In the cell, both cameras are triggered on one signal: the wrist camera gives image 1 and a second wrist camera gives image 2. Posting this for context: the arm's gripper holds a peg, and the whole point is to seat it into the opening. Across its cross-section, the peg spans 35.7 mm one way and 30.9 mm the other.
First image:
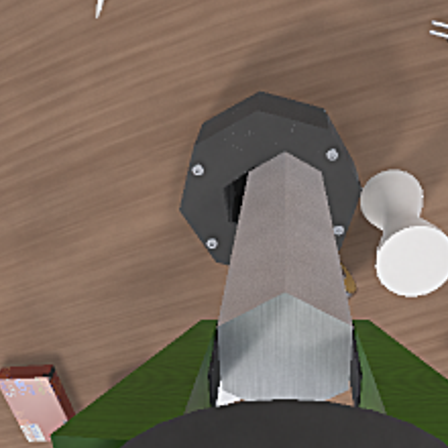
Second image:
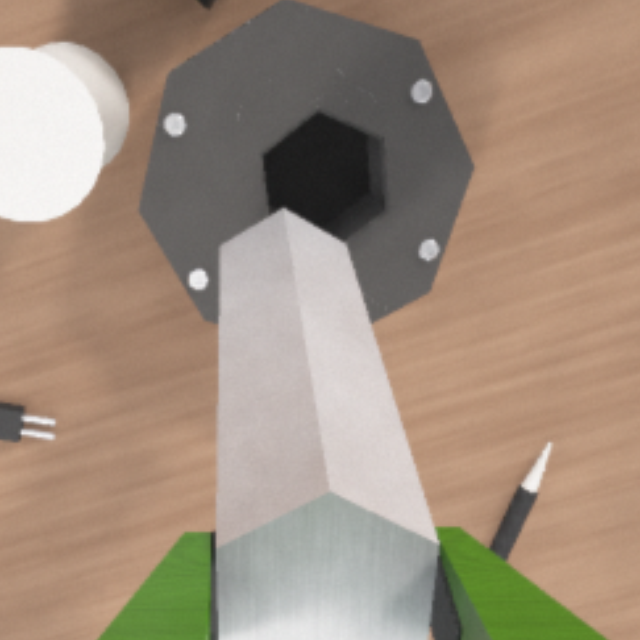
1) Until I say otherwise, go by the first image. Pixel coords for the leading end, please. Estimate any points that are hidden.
x=285, y=191
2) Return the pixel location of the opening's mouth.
x=259, y=201
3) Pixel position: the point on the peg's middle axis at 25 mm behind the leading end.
x=285, y=210
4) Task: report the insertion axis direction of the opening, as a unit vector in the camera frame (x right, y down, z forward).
[-0.01, -0.52, 0.86]
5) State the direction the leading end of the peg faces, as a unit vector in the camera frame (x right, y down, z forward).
[0.00, -0.42, 0.91]
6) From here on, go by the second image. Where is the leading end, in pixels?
x=282, y=280
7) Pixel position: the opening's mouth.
x=324, y=184
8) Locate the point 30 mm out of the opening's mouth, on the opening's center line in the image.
x=334, y=203
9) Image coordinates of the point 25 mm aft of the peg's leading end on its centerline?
x=287, y=318
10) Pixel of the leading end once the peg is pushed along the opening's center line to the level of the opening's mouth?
x=278, y=254
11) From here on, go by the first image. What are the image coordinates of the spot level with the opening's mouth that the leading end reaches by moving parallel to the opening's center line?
x=284, y=166
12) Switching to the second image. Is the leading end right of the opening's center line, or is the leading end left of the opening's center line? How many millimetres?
12.2 mm left
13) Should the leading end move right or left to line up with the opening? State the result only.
Right
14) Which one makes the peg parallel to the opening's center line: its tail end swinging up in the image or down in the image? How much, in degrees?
6.4° up
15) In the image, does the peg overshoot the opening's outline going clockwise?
Yes.
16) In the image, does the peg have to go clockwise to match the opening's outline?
No.
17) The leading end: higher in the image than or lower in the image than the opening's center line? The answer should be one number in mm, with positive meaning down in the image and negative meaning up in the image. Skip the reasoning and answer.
18.6
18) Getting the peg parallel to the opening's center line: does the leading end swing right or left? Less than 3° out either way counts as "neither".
neither
